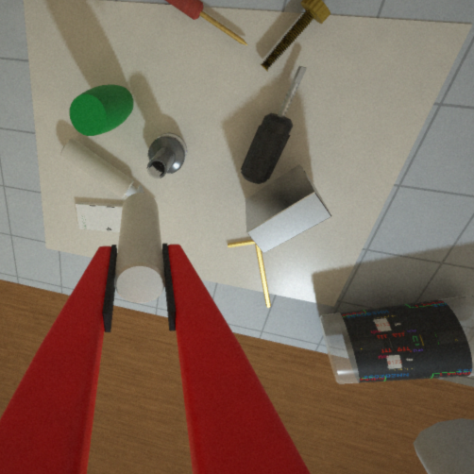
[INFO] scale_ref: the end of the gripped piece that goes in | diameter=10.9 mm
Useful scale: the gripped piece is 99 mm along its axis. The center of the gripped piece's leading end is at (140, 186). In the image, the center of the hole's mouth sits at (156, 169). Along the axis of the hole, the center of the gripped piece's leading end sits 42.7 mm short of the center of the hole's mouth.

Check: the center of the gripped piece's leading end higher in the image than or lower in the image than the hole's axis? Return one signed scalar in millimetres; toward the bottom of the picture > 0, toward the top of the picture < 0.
-1.2
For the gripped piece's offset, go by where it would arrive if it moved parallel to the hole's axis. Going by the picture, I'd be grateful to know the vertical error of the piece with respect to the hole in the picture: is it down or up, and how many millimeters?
Up, 1.2 mm
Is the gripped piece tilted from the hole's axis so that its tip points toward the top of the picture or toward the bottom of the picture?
Up
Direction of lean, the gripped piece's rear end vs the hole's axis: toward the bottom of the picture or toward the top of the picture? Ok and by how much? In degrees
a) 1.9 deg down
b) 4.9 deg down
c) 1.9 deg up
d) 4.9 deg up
a
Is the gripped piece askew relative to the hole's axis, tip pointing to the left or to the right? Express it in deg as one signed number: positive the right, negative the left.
-14.2
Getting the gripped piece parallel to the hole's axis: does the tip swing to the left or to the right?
Right
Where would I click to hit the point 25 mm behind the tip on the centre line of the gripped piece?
(140, 203)
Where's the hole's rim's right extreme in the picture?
(164, 169)
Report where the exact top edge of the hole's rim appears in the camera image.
(157, 160)
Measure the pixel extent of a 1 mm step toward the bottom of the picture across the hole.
1.4
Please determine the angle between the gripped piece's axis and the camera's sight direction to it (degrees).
21.5
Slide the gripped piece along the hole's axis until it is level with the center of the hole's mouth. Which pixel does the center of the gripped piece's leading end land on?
(154, 167)
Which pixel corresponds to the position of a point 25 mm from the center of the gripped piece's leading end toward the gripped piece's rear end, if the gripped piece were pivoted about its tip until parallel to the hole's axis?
(129, 201)
